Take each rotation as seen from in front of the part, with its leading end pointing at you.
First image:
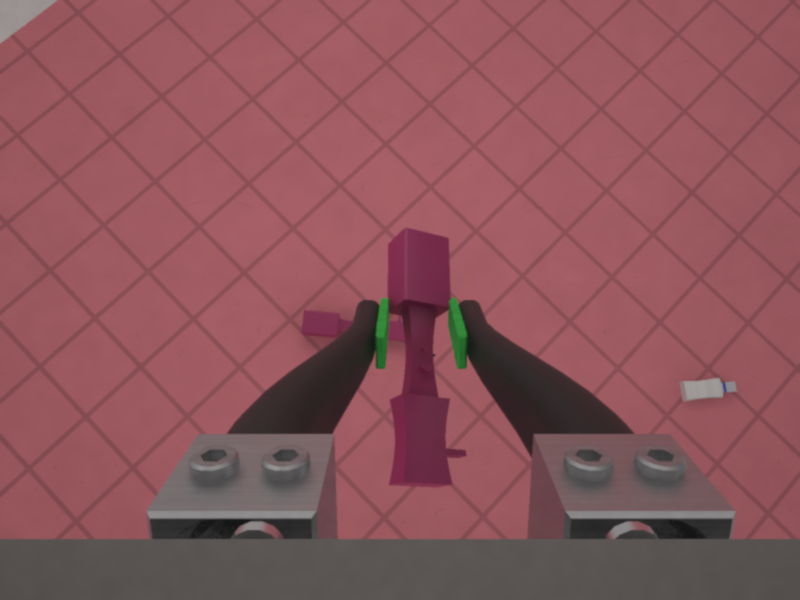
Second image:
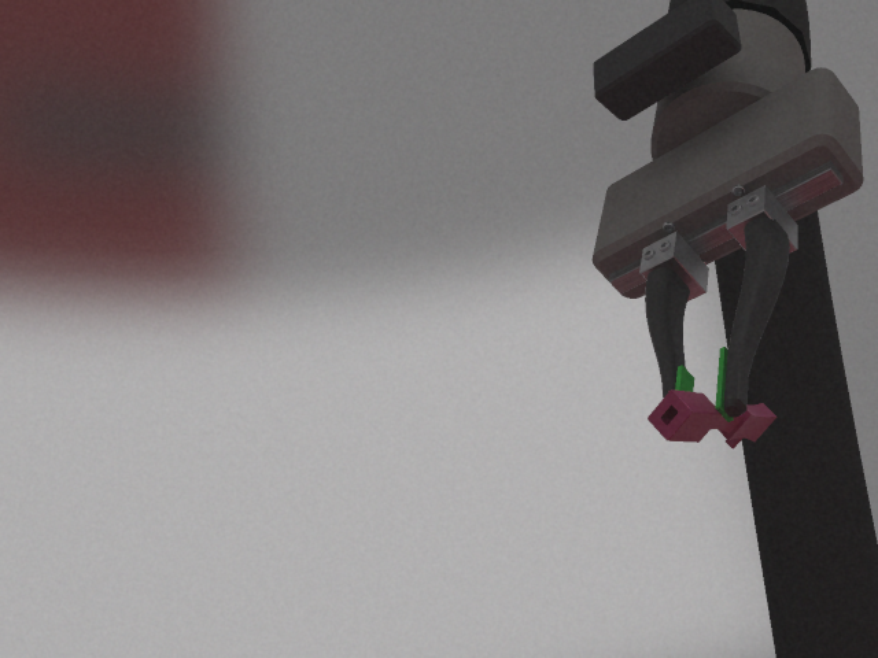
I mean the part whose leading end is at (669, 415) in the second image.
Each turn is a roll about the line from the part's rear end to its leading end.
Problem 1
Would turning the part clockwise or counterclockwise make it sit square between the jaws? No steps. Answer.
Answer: Clockwise
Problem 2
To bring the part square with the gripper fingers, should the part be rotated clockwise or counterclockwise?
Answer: Clockwise
